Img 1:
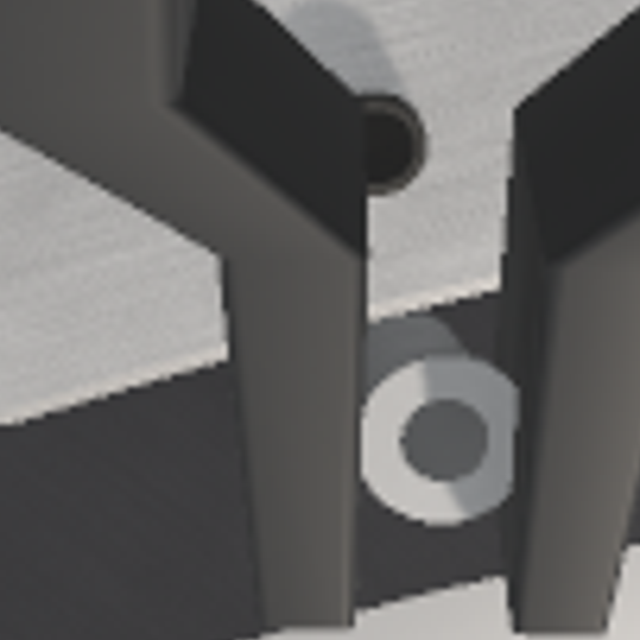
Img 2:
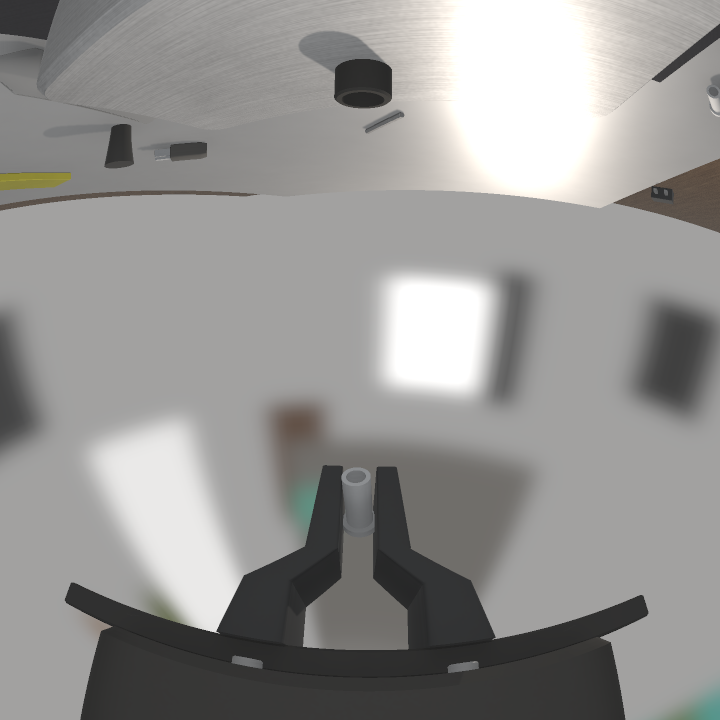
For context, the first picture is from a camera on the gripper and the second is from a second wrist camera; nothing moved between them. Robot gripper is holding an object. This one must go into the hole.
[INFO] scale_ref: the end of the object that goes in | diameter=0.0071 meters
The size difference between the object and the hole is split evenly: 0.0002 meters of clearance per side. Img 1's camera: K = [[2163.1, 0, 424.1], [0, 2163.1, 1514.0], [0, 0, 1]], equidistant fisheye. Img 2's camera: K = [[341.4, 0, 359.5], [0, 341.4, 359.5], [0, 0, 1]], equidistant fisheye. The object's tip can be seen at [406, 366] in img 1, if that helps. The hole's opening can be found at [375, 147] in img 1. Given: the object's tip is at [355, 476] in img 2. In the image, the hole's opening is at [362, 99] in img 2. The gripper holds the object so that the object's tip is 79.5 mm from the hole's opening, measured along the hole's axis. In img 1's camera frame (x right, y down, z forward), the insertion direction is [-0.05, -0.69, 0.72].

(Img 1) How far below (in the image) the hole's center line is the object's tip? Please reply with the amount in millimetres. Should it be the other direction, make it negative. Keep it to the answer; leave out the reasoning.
3.3

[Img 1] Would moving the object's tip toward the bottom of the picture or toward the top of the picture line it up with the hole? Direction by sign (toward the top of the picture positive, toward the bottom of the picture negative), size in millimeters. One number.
3.3

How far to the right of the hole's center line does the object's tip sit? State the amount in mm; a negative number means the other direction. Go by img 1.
-0.3

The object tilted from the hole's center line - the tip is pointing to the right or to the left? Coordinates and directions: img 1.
left
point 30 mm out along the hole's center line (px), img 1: [385, 194]
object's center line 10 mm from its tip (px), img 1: [427, 406]
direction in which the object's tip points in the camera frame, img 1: [-0.12, -0.69, 0.71]
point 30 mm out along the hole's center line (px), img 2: [360, 262]
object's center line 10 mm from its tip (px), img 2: [358, 505]
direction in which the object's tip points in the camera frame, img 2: [-0.06, -0.93, -0.36]
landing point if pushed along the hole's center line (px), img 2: [362, 106]
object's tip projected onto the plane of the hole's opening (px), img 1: [372, 180]
